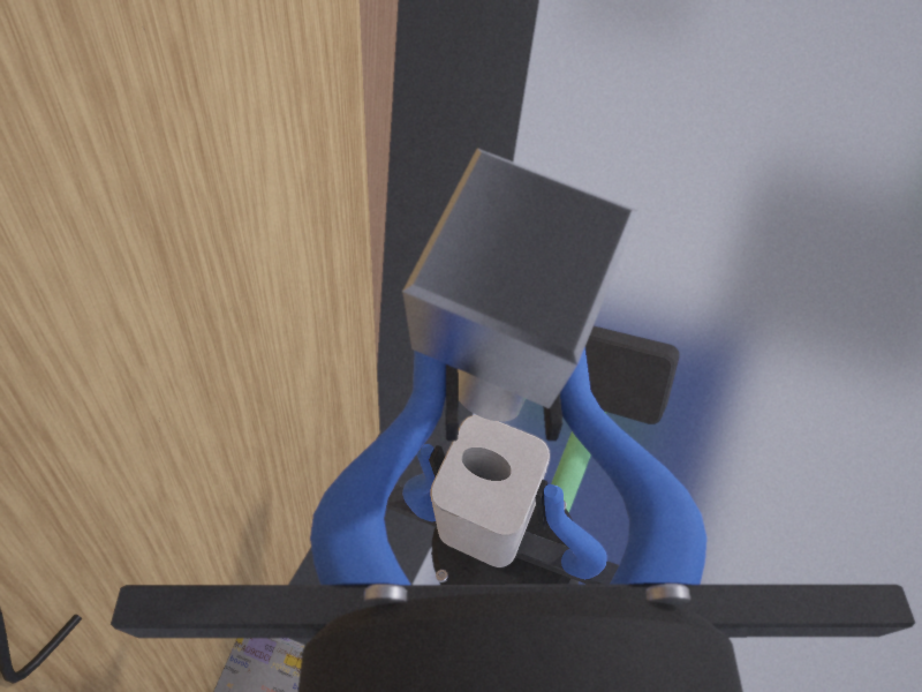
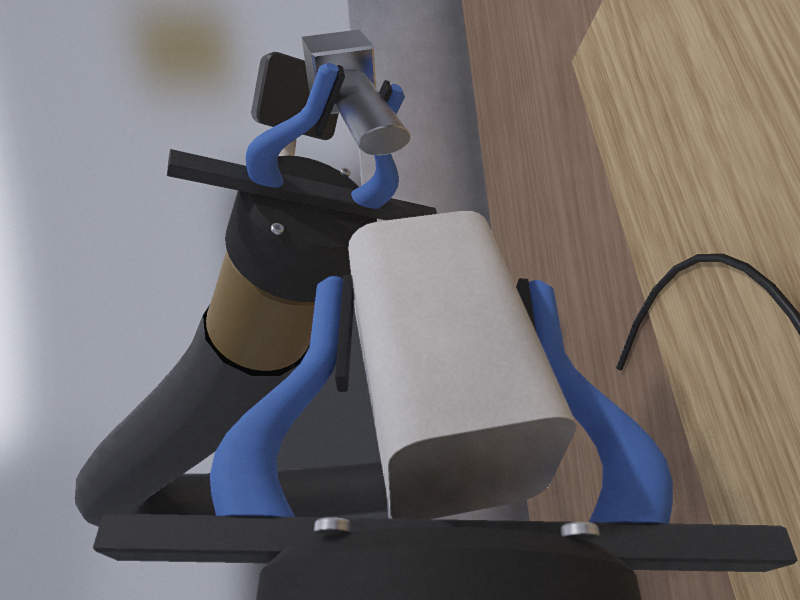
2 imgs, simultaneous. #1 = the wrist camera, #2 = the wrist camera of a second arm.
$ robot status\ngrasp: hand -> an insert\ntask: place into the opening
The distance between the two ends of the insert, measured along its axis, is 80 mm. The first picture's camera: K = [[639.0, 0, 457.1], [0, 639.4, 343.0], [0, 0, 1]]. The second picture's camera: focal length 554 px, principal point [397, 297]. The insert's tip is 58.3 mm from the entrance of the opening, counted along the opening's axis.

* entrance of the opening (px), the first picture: [486, 463]
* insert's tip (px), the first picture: [487, 399]
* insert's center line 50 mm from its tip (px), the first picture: [504, 329]
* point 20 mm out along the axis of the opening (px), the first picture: [487, 442]
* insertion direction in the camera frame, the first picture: [0.02, 0.49, 0.87]
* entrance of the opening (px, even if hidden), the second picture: [428, 264]
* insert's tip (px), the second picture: [385, 140]
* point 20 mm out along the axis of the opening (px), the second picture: [411, 210]
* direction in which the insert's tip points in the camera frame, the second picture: [0.28, 0.61, -0.74]
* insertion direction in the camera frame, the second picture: [0.18, 0.74, -0.65]
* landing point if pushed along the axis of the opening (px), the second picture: [425, 274]
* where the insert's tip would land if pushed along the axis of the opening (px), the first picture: [484, 473]

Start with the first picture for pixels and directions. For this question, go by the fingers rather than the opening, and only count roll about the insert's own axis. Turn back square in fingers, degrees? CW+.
-24.2°

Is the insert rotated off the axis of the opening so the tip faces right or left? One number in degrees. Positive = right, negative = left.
-2.9

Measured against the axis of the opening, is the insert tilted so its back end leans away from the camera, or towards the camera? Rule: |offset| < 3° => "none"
towards

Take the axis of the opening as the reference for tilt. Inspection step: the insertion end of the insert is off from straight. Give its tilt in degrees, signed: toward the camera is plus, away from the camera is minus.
-10.0°

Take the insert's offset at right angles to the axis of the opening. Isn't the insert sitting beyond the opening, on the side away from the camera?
No

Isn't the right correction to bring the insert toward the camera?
No

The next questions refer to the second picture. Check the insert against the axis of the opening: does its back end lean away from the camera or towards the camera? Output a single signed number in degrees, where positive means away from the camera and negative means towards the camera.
6.7

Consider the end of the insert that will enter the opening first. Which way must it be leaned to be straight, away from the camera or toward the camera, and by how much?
Away from the camera, 6.7°
